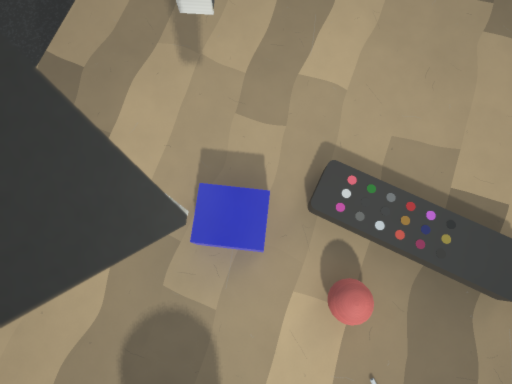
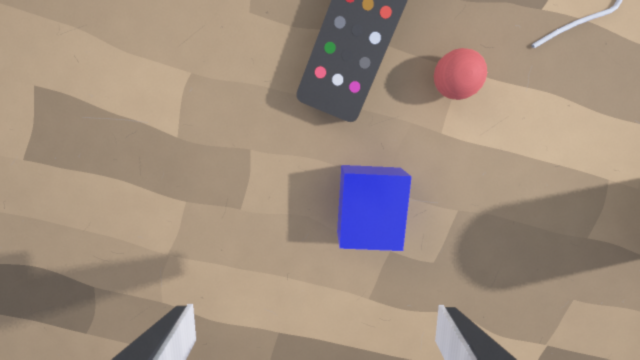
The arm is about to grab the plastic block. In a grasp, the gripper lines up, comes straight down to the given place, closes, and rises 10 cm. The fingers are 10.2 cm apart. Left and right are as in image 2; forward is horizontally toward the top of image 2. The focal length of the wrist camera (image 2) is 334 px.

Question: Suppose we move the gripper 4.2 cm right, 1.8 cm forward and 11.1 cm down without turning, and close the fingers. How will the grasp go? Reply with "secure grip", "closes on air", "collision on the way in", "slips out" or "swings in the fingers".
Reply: secure grip

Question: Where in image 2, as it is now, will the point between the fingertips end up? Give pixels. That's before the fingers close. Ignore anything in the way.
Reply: (373, 202)

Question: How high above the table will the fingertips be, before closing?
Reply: 0.7 cm

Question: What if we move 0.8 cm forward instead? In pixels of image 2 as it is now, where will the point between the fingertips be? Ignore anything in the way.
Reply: (316, 305)

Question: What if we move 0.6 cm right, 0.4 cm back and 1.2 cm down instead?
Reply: (328, 312)

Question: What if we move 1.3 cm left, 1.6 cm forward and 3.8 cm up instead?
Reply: (273, 358)
